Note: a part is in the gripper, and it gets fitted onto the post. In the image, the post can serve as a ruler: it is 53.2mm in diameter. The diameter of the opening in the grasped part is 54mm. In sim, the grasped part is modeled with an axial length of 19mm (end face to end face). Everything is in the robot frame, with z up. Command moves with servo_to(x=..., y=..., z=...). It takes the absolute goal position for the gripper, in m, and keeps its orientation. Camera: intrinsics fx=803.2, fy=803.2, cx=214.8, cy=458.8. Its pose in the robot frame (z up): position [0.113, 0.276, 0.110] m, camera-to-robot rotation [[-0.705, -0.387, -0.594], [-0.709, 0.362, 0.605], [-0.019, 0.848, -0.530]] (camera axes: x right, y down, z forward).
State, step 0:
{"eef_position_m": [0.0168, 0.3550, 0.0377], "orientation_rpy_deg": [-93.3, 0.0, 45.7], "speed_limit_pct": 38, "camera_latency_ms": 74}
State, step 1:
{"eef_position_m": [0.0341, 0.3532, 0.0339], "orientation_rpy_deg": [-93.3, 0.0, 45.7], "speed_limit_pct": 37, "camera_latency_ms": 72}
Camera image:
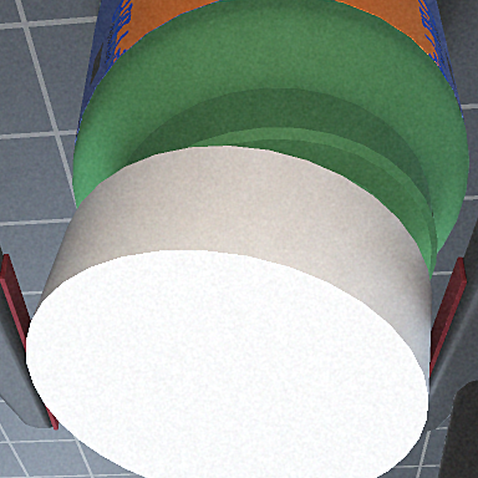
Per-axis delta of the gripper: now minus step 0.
[0.0173, -0.0018, -0.0038]
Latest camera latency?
72 ms
